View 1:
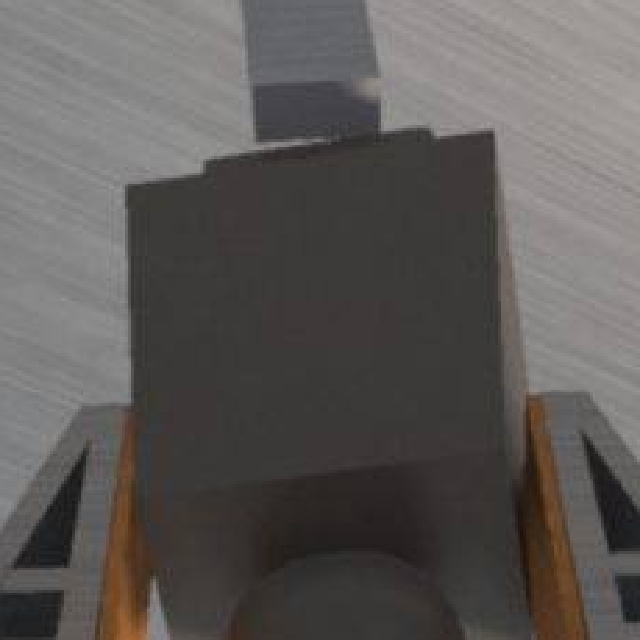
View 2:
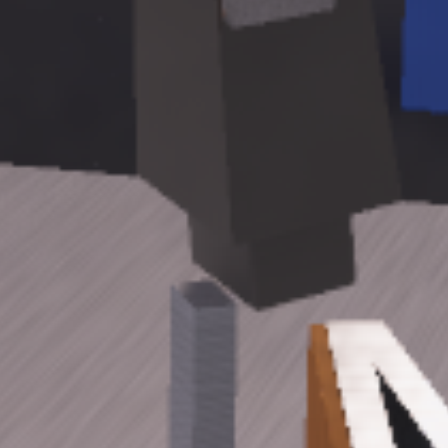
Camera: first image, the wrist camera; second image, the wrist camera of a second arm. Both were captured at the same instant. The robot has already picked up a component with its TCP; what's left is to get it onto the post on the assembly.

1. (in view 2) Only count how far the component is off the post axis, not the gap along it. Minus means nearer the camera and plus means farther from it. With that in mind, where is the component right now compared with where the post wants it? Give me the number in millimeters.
+3.3 mm

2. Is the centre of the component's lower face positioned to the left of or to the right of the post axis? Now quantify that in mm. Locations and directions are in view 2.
7.9 mm right

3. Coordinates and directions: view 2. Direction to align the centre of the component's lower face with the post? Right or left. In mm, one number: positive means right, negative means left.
-7.9

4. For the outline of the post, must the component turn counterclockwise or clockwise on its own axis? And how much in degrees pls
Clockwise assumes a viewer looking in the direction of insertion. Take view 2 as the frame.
8 deg clockwise

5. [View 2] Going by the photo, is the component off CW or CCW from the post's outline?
It's off 8° CCW.

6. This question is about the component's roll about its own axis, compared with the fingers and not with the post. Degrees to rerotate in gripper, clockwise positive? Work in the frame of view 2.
+8°

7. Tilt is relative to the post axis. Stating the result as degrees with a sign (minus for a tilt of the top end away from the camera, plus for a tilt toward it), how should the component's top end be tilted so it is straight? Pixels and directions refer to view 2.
-6°

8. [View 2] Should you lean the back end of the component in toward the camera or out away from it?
away

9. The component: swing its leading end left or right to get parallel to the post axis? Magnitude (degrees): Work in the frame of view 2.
6 deg left

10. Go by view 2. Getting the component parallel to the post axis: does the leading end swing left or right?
left
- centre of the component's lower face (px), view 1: [330, 217]
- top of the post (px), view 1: [317, 110]
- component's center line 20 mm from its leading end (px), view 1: [334, 357]
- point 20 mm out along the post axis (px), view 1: [342, 272]
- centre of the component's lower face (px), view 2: [272, 272]
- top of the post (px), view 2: [203, 293]
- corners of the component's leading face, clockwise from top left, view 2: [189, 261], [289, 234], [359, 284], [255, 313]
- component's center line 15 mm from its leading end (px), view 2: [262, 151]
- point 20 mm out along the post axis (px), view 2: [206, 124]
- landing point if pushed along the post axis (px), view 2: [272, 286]
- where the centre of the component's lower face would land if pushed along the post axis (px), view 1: [328, 205]
